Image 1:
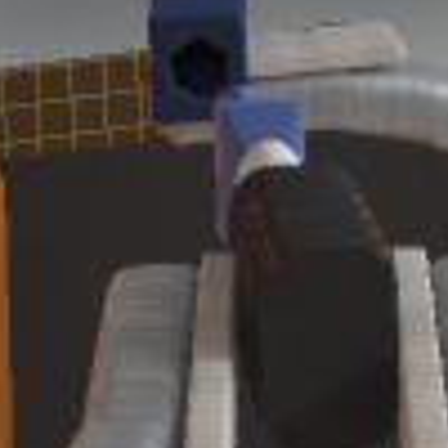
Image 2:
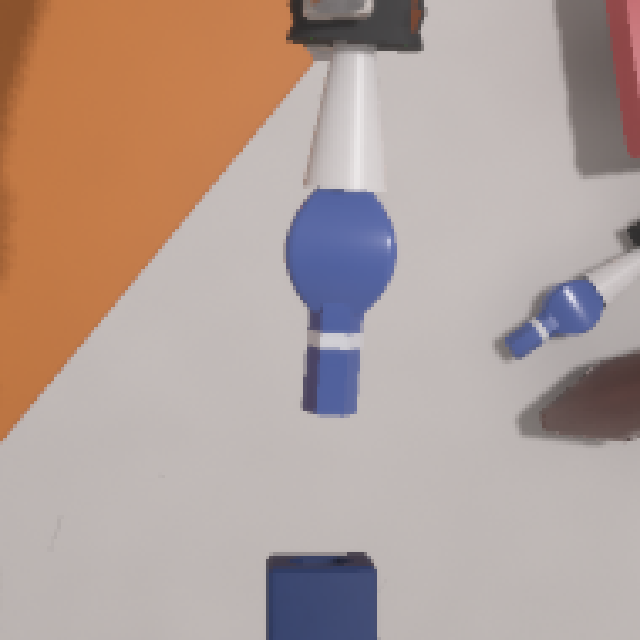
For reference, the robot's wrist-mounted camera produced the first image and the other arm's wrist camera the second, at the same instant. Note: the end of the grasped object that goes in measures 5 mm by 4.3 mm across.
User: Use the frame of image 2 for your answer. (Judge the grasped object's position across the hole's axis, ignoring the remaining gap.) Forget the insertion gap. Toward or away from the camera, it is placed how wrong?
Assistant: Too much toward the camera

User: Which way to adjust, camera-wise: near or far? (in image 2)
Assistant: Far.

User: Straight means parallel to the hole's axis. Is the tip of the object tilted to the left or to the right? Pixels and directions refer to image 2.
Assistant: The tip is tilted to the left.

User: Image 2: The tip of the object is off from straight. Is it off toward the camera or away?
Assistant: away

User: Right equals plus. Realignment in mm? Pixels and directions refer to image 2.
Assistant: -1 mm

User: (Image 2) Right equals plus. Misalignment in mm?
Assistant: 1 mm
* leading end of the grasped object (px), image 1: x=238, y=114
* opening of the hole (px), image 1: x=198, y=69
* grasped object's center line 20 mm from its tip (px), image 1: x=269, y=194
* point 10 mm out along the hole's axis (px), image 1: x=197, y=111
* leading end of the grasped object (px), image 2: x=329, y=412
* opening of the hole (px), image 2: x=320, y=560
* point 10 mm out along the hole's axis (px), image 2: x=319, y=446
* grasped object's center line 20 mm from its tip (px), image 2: x=344, y=190
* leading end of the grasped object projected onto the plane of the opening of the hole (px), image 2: x=330, y=565
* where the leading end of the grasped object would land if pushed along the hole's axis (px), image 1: x=237, y=58

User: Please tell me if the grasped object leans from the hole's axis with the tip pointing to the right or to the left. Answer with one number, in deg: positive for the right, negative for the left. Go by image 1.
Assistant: -6

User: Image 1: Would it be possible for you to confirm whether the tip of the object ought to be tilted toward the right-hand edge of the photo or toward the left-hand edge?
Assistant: It ought to be tilted toward the right-hand edge.
